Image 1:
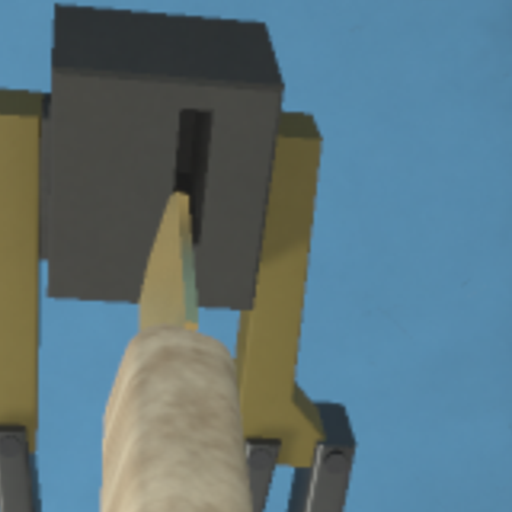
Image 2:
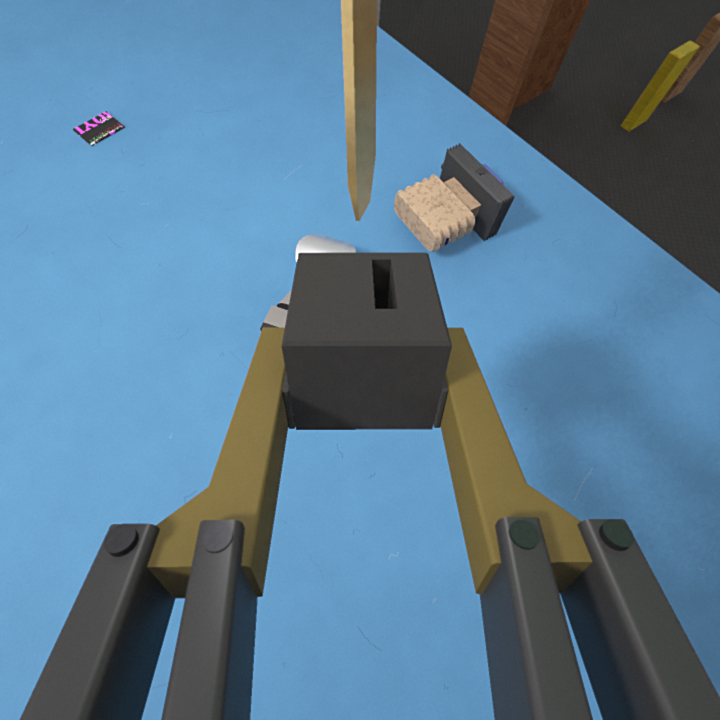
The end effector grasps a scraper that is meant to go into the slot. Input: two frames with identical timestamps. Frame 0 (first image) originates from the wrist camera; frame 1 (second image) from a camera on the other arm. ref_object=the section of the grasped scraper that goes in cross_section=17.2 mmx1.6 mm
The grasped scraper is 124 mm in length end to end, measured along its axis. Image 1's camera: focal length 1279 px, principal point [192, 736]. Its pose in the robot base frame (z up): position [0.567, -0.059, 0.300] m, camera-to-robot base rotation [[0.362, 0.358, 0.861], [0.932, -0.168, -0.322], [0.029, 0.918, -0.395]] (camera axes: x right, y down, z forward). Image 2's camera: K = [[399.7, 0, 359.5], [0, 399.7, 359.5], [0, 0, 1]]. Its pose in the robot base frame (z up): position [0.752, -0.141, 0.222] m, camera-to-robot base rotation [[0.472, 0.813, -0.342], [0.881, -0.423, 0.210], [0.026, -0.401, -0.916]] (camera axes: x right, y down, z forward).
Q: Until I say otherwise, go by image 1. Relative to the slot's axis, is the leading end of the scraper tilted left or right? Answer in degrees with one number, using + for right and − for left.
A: 1
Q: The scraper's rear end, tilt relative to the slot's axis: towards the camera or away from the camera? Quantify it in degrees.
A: towards, 3 deg
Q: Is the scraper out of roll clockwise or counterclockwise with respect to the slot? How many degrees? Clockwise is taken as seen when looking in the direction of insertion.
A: clockwise, 14 deg
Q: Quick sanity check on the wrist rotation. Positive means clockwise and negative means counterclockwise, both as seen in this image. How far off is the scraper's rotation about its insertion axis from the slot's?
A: 14°
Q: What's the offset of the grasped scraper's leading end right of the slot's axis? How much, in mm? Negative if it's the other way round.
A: -5.2
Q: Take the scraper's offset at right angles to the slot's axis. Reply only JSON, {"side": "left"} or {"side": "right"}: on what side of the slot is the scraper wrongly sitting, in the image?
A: {"side": "left"}
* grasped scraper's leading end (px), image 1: [161, 230]
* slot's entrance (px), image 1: [190, 179]
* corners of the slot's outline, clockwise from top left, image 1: [180, 108], [213, 110], [199, 244], [168, 242]
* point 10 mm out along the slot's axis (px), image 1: [194, 206]
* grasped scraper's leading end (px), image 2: [363, 211]
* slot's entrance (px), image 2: [383, 282]
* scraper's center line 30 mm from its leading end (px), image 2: [361, 21]
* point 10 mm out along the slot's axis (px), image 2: [386, 244]
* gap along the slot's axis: 17.8 mm
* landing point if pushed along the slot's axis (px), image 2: [362, 283]
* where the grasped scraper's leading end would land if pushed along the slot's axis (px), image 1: [156, 180]
